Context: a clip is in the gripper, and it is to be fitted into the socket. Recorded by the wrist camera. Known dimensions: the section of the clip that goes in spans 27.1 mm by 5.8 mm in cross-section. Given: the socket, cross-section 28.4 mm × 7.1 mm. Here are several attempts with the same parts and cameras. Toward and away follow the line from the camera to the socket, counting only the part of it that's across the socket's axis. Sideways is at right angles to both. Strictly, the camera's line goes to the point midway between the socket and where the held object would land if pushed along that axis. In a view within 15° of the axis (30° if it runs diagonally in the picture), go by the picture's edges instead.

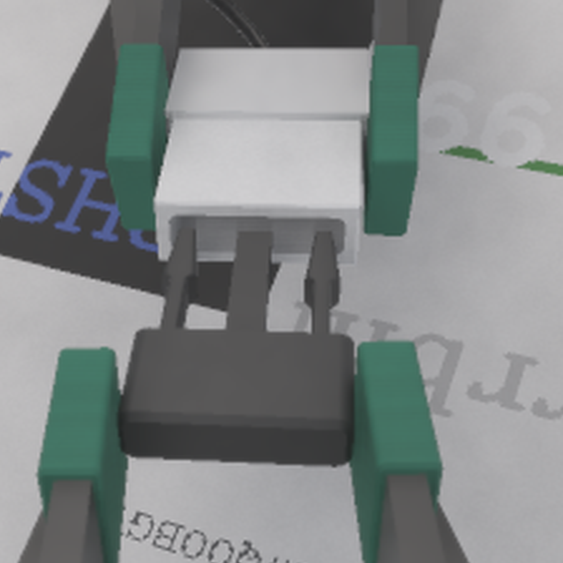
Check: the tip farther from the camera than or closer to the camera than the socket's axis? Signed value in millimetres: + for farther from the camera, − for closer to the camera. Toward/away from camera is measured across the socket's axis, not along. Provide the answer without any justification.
0.0
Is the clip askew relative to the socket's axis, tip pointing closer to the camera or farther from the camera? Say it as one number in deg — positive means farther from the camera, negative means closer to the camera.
0
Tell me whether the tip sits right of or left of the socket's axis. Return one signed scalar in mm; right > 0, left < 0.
0.0
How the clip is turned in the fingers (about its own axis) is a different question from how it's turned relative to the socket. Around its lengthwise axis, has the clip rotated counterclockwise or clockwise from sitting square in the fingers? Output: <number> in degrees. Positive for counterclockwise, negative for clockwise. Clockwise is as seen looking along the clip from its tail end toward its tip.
0
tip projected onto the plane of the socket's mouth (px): (256, 235)

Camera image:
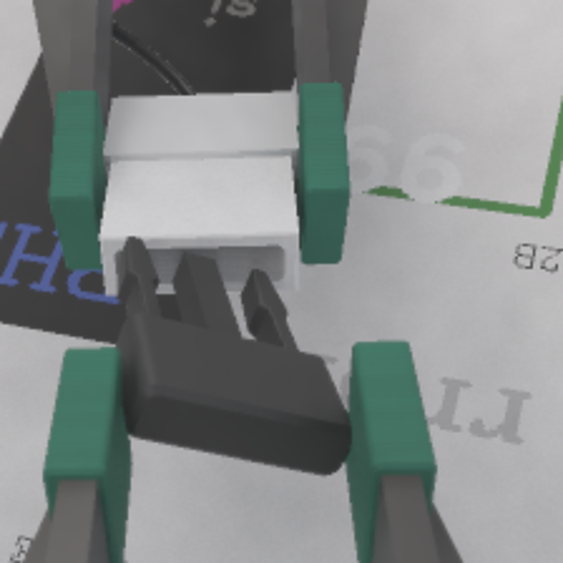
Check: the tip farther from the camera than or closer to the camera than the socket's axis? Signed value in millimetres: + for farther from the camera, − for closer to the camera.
-2.0
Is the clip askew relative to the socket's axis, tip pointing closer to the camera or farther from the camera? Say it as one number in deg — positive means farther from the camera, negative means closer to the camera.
+4
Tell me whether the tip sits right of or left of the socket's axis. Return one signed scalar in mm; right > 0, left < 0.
-1.2
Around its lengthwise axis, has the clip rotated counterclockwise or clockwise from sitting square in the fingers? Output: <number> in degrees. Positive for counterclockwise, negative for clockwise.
-23
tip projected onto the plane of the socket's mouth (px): (193, 255)

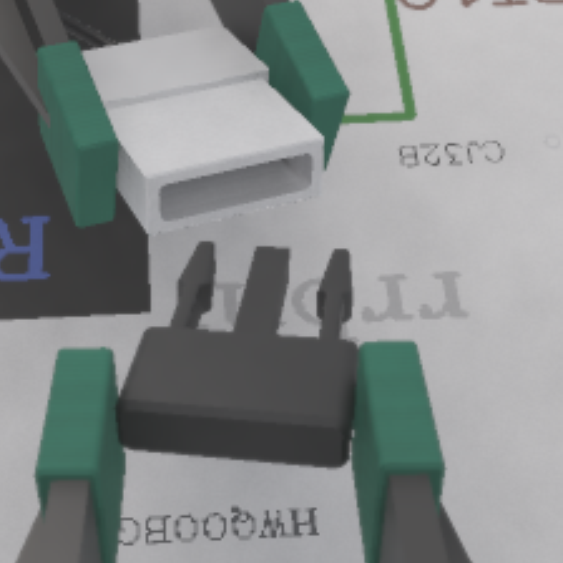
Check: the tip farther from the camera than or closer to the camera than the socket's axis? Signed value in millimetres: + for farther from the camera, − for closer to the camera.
+2.4
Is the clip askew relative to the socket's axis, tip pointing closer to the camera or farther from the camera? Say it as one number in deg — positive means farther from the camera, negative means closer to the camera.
+20
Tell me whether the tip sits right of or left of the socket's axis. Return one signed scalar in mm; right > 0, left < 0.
-3.2
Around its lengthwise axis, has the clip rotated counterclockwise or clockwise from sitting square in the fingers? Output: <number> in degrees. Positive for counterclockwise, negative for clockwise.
0
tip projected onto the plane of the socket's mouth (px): (230, 208)

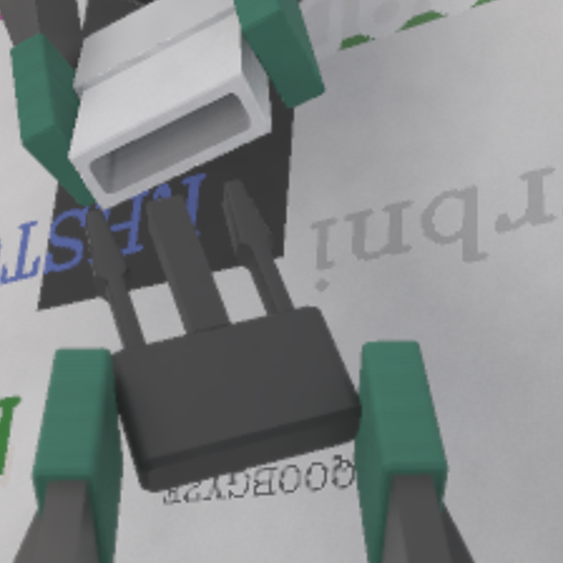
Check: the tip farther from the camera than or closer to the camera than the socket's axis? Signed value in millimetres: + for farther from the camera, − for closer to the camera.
0.0
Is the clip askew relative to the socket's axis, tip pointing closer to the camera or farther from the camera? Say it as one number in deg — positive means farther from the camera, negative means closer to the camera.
-17
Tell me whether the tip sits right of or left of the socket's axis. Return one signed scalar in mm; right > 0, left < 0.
0.0
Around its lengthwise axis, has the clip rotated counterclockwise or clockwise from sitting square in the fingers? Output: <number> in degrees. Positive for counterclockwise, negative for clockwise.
-3
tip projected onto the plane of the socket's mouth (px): (168, 145)

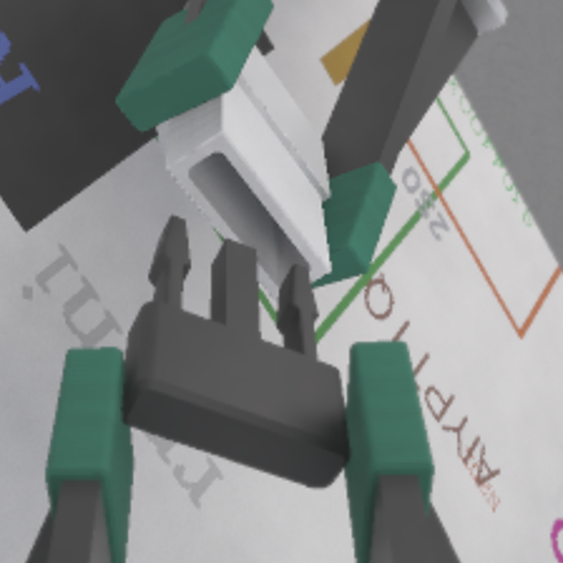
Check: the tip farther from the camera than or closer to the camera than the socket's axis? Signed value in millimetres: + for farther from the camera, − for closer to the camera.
+0.3
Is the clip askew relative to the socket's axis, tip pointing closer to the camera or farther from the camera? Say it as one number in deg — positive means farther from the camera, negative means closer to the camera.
0
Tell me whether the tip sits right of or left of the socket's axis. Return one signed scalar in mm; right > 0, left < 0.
-3.1
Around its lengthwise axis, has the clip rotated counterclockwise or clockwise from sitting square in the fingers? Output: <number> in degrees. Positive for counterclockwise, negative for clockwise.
-26
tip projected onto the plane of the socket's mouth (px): (232, 224)

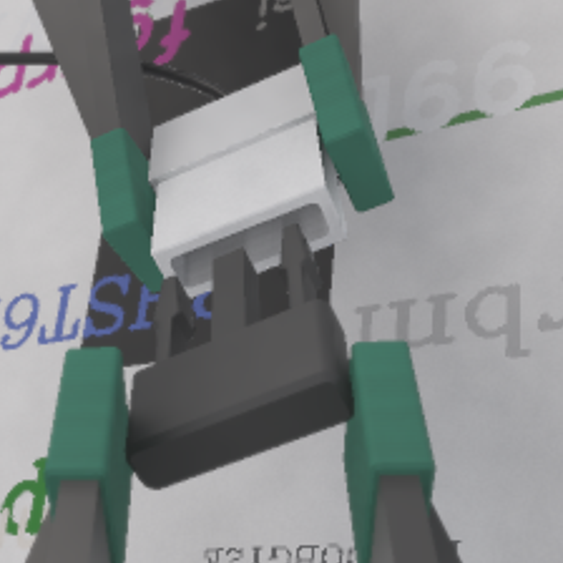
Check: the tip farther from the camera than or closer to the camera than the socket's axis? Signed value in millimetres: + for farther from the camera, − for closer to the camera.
-4.6
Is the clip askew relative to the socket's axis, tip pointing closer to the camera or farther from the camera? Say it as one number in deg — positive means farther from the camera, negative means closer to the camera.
+2
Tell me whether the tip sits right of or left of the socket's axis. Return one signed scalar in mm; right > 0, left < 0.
-2.3
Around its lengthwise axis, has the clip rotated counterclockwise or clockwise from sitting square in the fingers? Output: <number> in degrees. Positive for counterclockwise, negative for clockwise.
+24
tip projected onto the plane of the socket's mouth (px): (234, 224)

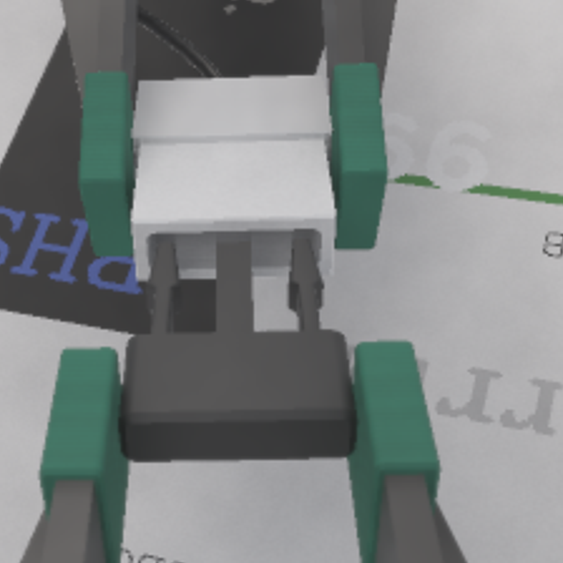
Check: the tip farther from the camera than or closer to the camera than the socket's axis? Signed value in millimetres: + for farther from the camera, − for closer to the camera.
0.0
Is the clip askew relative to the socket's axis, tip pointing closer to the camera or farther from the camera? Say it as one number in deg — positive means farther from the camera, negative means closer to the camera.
0
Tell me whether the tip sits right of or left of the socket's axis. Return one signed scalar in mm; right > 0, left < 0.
0.0
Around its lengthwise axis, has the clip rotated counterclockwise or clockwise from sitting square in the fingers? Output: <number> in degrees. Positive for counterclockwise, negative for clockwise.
0
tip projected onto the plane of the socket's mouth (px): (233, 249)

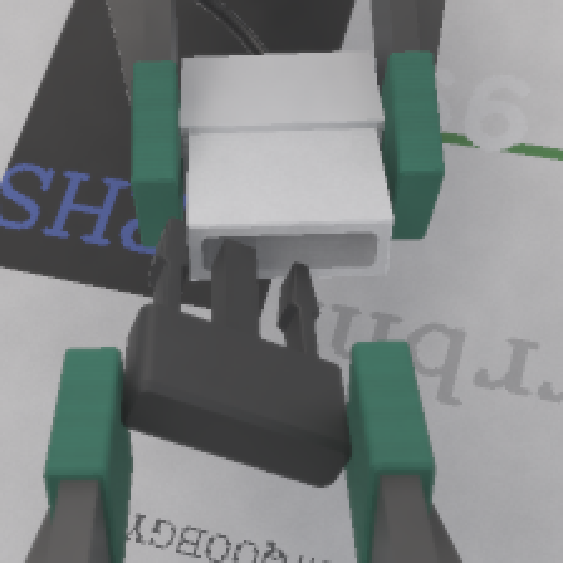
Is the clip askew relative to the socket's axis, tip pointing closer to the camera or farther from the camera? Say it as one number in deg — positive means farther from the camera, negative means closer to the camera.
+6
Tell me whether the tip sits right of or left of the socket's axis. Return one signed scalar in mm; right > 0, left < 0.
-9.0
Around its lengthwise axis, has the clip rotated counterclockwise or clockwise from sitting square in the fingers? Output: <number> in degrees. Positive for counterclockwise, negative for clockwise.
-24
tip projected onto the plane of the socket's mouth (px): (233, 252)
